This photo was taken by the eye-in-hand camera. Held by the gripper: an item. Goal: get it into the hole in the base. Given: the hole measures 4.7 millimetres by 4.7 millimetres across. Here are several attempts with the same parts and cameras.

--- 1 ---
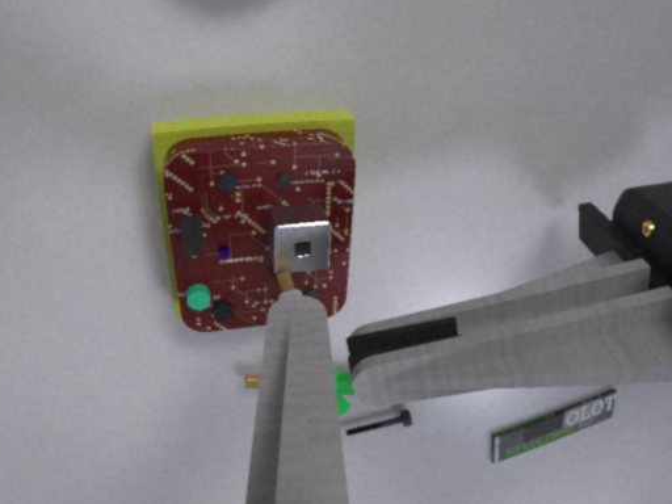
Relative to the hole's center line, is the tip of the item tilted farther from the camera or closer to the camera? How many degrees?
farther, 0.7 deg
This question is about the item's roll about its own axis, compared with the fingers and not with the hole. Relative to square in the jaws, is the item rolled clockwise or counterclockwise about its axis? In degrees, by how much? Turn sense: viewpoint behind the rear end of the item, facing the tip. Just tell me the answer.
counterclockwise, 8.1 deg
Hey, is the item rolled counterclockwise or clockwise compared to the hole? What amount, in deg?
counterclockwise, 10.6 deg
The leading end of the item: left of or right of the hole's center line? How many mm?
left, 8 mm
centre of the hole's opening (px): [302, 249]
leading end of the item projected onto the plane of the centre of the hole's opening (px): [282, 276]
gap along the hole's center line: 1 mm

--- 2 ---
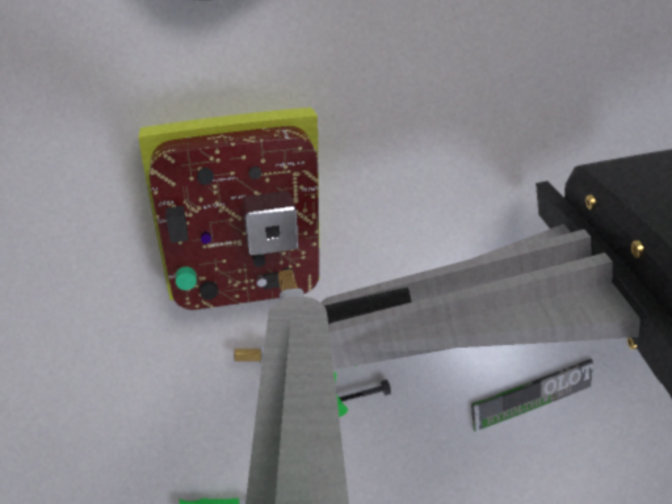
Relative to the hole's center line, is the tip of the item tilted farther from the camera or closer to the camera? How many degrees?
0.0 deg
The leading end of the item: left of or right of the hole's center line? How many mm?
0 mm
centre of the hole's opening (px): [272, 232]
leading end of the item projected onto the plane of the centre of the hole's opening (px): [272, 232]
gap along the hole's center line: 25 mm

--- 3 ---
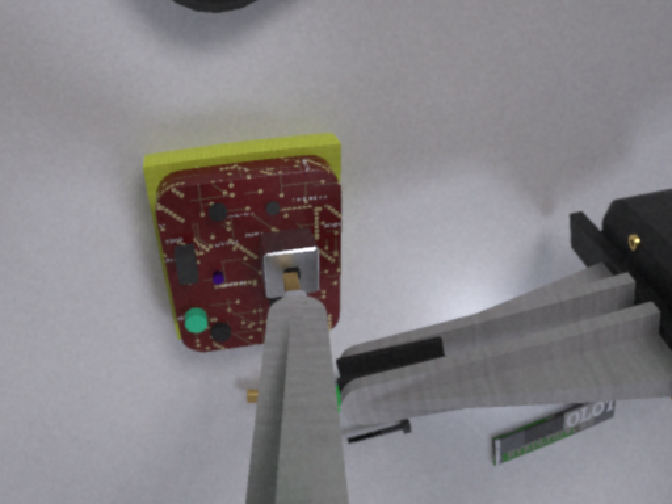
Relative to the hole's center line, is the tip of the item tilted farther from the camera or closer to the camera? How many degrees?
farther, 2.6 deg
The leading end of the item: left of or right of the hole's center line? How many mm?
left, 1 mm
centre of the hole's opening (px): [292, 274]
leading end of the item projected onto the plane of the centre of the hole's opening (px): [288, 273]
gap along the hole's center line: 2 mm

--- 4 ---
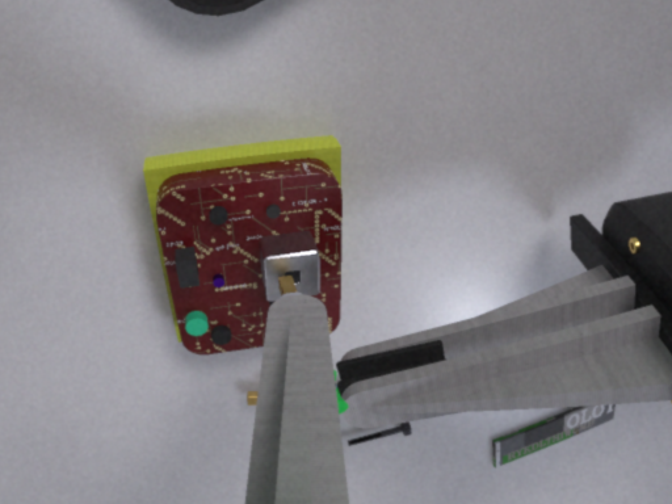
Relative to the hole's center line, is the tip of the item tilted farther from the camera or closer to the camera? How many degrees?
farther, 3.5 deg
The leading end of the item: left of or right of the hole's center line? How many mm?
left, 2 mm
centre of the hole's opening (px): [292, 277]
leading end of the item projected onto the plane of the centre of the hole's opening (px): [284, 278]
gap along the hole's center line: 2 mm

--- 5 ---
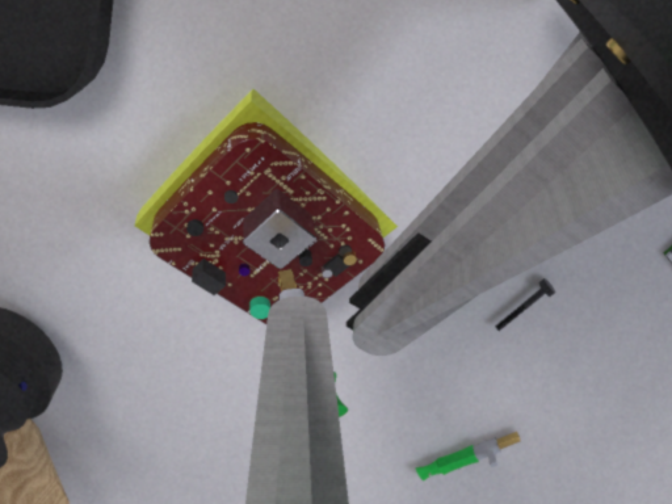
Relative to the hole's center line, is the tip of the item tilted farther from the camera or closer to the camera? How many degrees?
farther, 4.4 deg
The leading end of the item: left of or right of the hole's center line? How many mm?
right, 1 mm
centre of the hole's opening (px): [279, 241]
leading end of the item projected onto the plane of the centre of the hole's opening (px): [283, 253]
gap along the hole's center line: 11 mm
